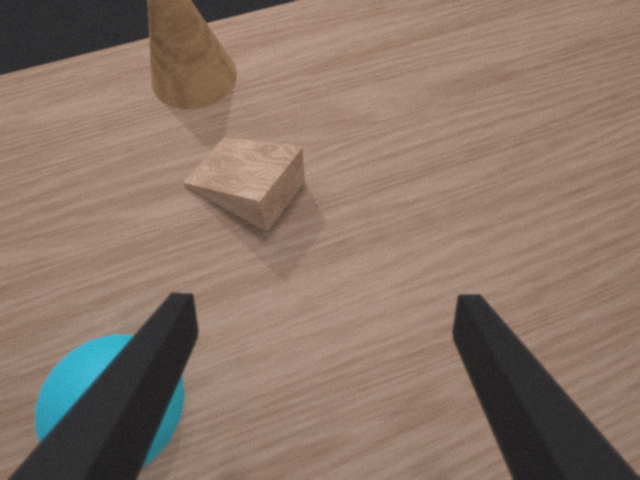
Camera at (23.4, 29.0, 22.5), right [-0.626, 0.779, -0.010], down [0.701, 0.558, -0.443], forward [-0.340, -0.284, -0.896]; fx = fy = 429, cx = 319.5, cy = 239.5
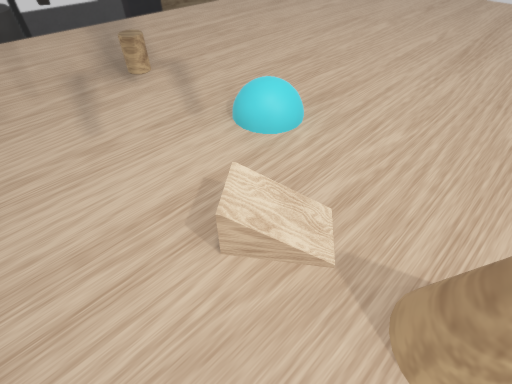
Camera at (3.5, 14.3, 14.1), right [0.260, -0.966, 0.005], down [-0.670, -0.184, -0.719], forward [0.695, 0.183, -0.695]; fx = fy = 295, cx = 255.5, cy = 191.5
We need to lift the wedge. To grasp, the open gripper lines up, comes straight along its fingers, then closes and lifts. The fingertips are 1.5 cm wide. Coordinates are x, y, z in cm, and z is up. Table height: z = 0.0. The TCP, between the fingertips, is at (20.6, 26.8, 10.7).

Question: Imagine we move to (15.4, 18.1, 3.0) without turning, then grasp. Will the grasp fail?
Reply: Yes

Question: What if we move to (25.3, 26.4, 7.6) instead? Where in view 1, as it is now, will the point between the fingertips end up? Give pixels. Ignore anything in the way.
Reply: (220, 448)

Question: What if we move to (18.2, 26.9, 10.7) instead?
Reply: (376, 252)

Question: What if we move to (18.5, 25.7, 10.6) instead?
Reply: (336, 239)

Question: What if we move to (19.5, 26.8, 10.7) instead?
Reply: (347, 285)
